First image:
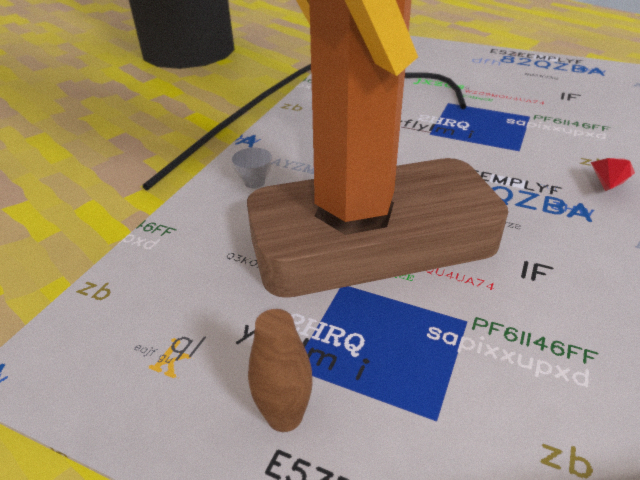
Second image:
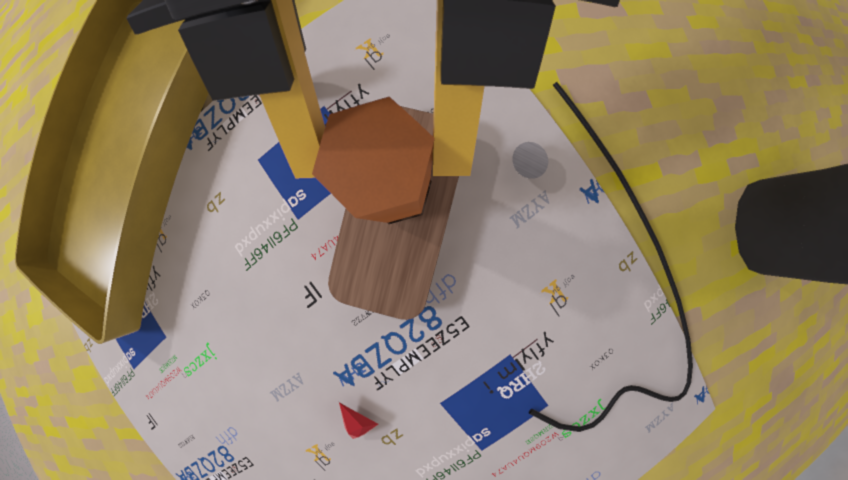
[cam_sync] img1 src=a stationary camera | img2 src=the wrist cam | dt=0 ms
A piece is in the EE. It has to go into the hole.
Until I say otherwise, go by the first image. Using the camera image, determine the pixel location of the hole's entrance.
(354, 209)
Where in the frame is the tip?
(355, 197)
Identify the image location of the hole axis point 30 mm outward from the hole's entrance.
(356, 150)
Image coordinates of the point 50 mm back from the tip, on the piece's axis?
(358, 87)
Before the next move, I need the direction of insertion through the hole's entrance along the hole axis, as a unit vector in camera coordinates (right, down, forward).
[0.02, 0.77, 0.64]
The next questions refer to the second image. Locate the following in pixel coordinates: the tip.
(395, 188)
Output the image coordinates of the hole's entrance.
(397, 190)
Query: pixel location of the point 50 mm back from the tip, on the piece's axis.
(385, 174)
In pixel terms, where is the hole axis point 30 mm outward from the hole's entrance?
(393, 183)
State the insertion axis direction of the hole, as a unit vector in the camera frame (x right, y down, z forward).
[0.00, -0.03, 1.00]
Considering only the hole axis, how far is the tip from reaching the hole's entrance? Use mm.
7.0 mm
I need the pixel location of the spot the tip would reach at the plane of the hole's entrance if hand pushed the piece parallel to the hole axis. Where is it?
(396, 189)
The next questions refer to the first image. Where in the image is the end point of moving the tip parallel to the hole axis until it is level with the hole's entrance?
(354, 210)
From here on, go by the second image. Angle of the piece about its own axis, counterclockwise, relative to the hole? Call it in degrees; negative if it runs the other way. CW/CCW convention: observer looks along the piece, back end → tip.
0.0
